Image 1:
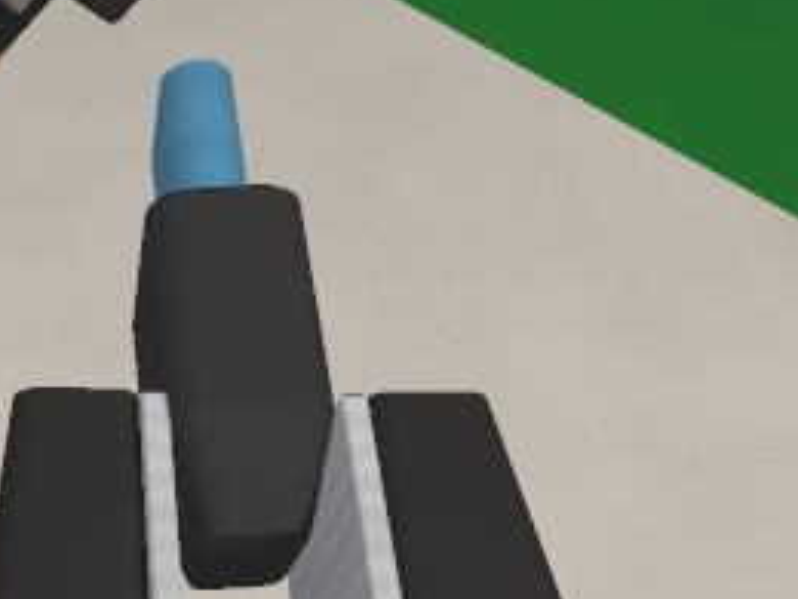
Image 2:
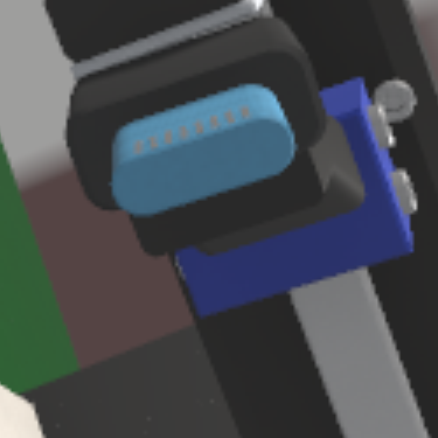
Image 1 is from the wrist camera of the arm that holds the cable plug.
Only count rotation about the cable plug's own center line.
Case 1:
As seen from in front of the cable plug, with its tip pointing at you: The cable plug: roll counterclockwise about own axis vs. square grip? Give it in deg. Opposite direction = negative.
-3
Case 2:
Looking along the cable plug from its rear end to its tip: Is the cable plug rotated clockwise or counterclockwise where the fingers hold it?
Counterclockwise
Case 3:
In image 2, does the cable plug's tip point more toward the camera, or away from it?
Toward
